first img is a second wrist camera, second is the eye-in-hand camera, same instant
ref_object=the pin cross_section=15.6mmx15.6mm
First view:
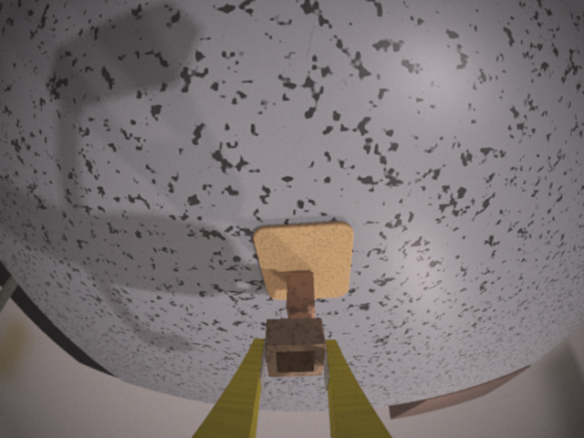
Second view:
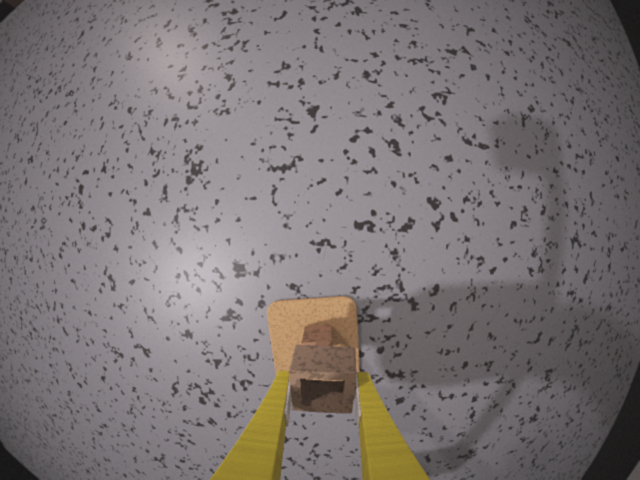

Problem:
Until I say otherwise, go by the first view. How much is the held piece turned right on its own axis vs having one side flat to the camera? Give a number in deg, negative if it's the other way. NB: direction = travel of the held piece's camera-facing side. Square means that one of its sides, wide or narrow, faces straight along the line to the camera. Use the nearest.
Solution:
1.9
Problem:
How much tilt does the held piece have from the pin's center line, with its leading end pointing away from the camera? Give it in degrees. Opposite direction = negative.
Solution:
13.8
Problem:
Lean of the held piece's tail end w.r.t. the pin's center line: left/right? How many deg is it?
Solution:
Right, 3.2°
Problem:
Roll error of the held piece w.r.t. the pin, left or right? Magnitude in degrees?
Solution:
Right, 5.4°
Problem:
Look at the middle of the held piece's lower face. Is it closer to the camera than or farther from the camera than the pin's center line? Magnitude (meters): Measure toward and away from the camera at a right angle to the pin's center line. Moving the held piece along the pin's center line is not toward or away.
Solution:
0.000 m
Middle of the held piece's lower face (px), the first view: [294, 335]
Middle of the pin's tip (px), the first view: [301, 317]
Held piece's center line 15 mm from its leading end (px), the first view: [295, 358]
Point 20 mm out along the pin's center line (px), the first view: [301, 349]
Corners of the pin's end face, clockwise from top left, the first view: [289, 312], [311, 311], [312, 322], [292, 322]
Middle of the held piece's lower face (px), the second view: [324, 367]
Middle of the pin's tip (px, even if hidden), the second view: [317, 356]
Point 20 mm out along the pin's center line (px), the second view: [316, 376]
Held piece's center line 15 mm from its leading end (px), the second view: [322, 389]
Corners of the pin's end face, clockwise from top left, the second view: [305, 347], [327, 346], [329, 365], [307, 366]
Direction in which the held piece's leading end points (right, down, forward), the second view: [0.06, -0.31, 0.95]
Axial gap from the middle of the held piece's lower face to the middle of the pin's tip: 0.012 m
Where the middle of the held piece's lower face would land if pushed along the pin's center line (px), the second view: [324, 356]
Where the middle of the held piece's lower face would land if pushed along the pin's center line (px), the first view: [294, 317]
